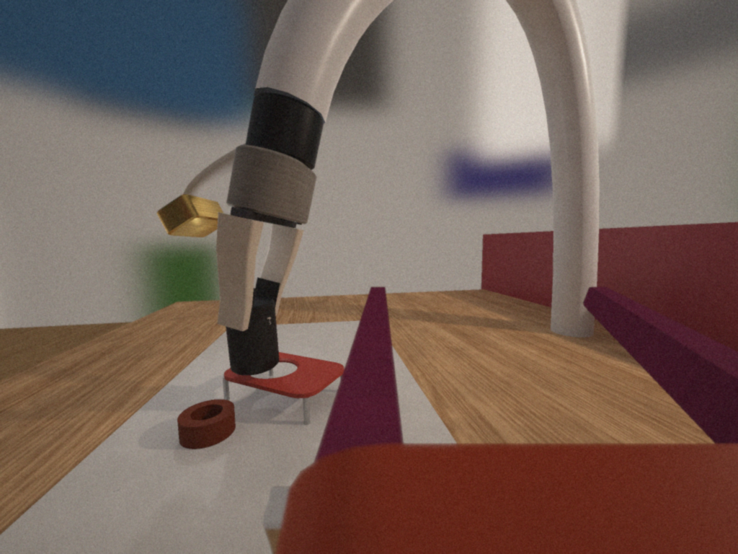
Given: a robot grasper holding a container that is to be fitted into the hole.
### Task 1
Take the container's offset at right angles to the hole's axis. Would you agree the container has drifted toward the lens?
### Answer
Yes
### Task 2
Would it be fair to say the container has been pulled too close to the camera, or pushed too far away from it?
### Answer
pulled
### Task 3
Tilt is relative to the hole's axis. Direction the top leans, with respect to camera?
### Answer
Toward the camera.
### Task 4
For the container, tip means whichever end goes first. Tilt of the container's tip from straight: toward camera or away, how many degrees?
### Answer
Away, 3°
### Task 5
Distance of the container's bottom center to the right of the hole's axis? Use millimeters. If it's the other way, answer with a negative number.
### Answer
-16.1
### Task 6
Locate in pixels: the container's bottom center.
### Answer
(255, 365)
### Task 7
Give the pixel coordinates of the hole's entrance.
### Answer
(273, 367)
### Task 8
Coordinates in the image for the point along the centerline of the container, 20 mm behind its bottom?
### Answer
(253, 344)
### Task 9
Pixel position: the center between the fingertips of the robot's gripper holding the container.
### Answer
(250, 318)
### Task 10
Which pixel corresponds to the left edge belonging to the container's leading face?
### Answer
(233, 369)
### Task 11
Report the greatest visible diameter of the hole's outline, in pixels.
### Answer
48
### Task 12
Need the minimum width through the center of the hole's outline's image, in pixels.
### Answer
17
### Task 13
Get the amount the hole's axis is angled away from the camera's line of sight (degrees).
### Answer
68
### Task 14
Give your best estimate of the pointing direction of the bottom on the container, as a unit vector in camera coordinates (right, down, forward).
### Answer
[0.03, 0.99, 0.17]
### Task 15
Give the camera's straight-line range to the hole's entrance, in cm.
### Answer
32.3 cm
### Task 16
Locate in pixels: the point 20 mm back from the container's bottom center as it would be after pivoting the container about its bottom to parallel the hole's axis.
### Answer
(254, 344)
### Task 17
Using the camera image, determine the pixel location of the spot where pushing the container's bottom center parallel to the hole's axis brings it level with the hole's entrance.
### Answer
(256, 374)
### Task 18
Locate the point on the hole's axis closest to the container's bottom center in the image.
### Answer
(273, 359)
